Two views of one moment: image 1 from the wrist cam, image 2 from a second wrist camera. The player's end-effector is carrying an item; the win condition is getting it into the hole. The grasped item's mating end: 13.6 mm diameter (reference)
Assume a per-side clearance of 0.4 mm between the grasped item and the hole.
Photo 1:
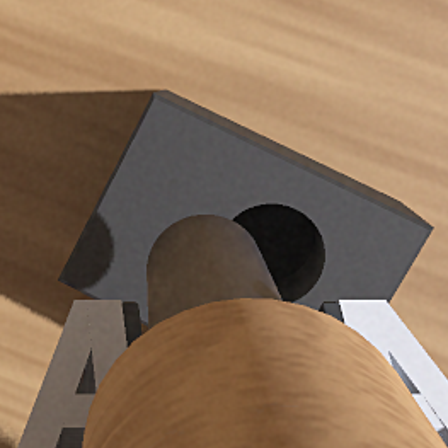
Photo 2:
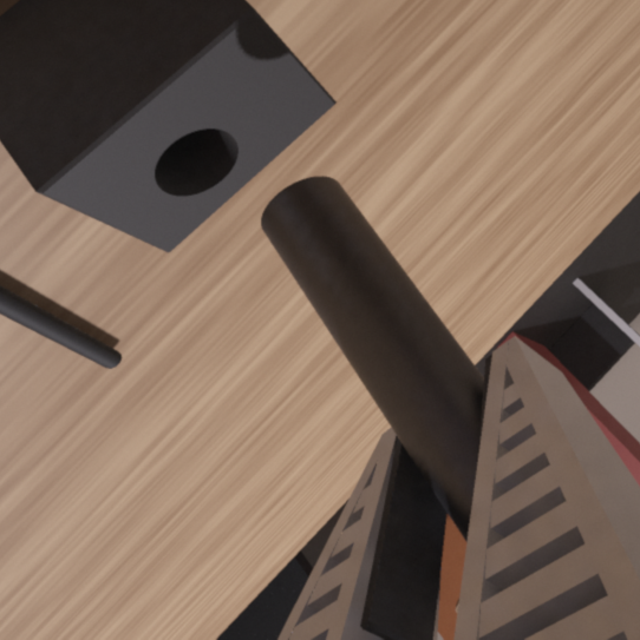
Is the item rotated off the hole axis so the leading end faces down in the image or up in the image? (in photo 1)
Up

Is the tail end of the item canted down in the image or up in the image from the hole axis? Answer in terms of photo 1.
Down

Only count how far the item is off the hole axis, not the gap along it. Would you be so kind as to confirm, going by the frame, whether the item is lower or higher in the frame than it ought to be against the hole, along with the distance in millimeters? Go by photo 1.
Higher, 1.3 mm

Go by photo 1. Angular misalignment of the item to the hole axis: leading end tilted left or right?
Left

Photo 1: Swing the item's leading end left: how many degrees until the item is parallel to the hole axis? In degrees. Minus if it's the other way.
-4
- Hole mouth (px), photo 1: (270, 255)
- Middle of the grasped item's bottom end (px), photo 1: (203, 269)
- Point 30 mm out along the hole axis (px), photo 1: (277, 294)
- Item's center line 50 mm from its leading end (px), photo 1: (236, 407)
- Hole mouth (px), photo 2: (198, 163)
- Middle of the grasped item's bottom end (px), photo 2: (303, 208)
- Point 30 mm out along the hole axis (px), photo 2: (297, 280)
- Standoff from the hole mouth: 22.6 mm
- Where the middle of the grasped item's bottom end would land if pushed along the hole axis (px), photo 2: (227, 124)
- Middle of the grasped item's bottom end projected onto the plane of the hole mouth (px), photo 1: (207, 244)
